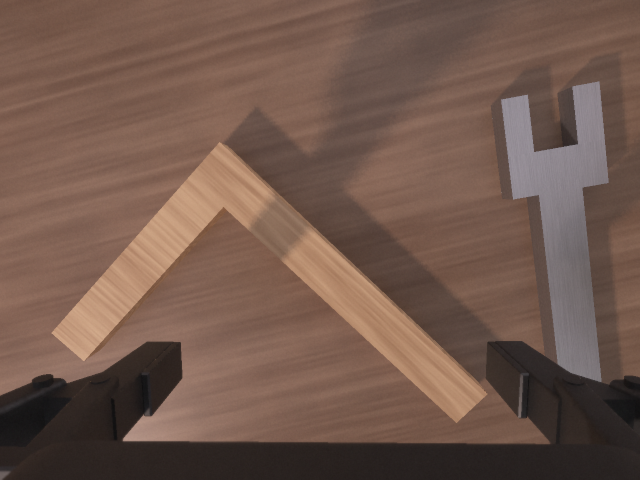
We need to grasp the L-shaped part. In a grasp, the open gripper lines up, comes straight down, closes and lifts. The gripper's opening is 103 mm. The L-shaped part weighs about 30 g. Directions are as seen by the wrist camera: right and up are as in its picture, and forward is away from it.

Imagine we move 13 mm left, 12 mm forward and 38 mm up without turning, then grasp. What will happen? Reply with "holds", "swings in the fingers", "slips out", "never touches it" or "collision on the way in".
never touches it

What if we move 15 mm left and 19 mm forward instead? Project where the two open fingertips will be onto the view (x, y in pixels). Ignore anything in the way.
(161, 345) and (425, 345)
